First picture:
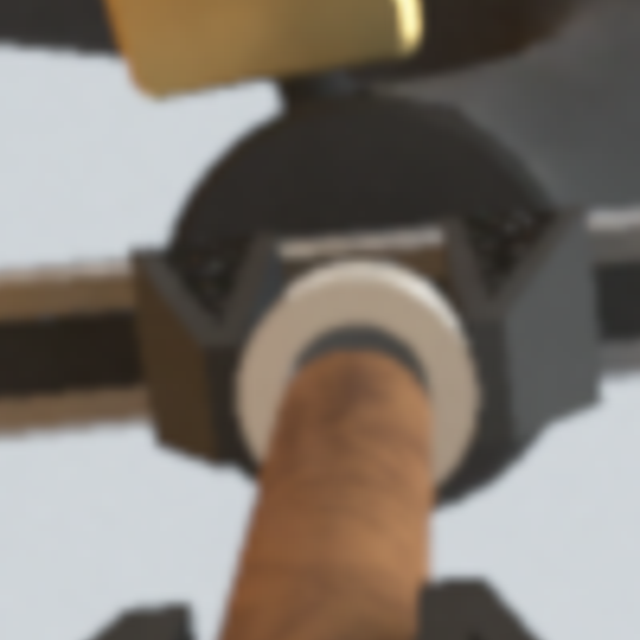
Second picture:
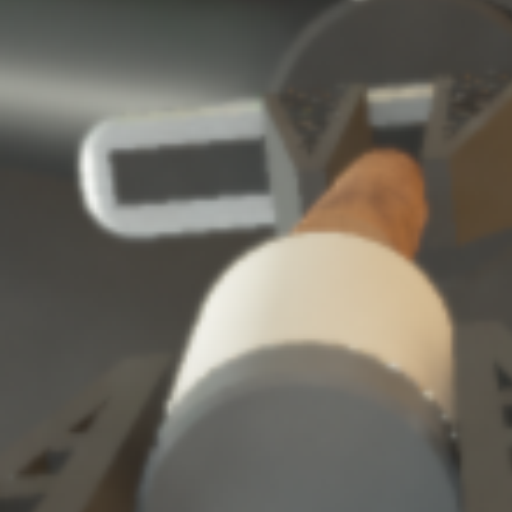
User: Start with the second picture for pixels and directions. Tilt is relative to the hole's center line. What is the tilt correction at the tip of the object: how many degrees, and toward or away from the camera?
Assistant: 7° away from the camera
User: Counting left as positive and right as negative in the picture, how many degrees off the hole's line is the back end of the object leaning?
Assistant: -4°
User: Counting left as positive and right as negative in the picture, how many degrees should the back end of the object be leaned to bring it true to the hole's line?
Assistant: 4°
